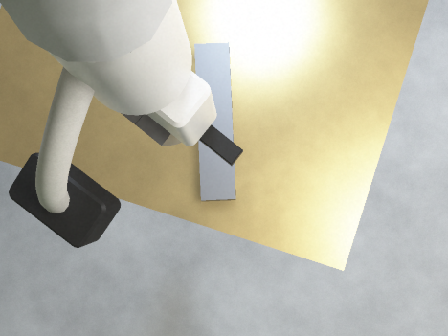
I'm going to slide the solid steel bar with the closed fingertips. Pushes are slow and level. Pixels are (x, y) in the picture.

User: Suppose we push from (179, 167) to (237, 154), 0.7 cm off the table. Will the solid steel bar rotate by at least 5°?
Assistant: Yes
